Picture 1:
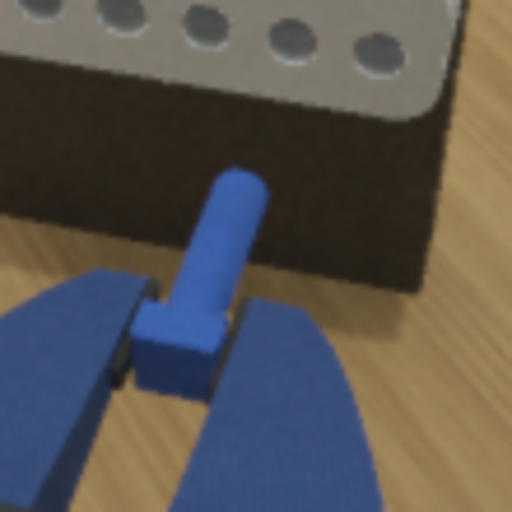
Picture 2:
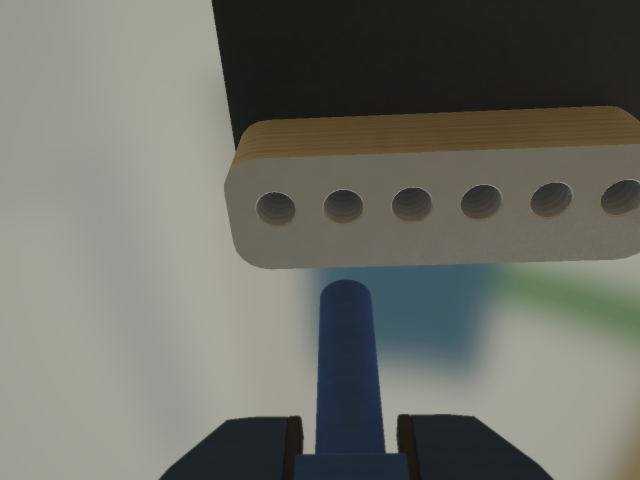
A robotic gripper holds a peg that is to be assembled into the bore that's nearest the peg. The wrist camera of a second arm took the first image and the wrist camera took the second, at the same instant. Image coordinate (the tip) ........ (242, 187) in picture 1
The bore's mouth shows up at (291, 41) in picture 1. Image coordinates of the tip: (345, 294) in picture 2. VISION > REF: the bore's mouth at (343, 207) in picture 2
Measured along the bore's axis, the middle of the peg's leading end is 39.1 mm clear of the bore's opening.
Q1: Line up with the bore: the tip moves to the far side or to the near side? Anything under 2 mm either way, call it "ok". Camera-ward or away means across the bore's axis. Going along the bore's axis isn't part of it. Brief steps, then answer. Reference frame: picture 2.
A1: Picture 2: tip at (345, 294), bore at (343, 207)
Picture 1: tip at (242, 187), bore at (291, 41)
Let g be the gap along the axis, d the offset away from picture 2's camera, and s the offset to the right in picture 2
s ≈ -0.1 mm
In picture 2 it looks 16.4 mm out along the axis: 0.52 g + 0.86 d = 16.4
In picture 1 it looks 27.0 mm out along the axis: 0.6 g - 0.77 d + 0.2 s = 27.0
Solving: g = 39.1 mm, d = -4.6 mm
Answer: far side
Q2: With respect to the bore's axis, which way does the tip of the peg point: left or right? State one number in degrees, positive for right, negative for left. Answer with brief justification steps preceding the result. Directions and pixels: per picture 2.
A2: Tip at (345, 294)
30 mm back along its center line: (349, 436)
If it were straight, that would be at (349, 436)
The difference has a component of 0.0 px left
At about 7.17 px/mm, that's 0.0 / 7.17 = 0.0 mm
Its tail end leans asin(0.0 / 30) = 0° that way
Answer: 0
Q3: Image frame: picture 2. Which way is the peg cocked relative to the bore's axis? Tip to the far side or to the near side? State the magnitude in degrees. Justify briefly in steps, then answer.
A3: Tip at (345, 294)
30 mm back along its center line: (349, 436)
If it were straight, that would be at (349, 436)
The difference has a component of 0.0 px to the far side
At about 4.28 px/mm, that's 0.0 / 4.28 = 0.0 mm
Its tail end leans asin(0.0 / 30) = 0° that way
Answer: 0 deg
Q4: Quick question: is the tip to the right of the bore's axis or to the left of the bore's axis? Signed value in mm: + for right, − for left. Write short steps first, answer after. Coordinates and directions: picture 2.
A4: Tip at (345, 294), bore at (343, 207)
Gap along the axis ≈ 39.1 mm
Pushed straight in, it lands at (342, 192)
Its miss has a component of 0.5 px left
Scale that way ≈ 3.93 px/mm
Offset = 0.5 / 3.93 = 0.1 mm
Answer: -0.1
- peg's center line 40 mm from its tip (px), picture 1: (180, 351)
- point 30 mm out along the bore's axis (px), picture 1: (255, 135)
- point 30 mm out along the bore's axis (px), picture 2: (345, 282)
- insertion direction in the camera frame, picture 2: [0.02, -0.57, 0.82]
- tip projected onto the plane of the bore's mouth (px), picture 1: (291, 60)
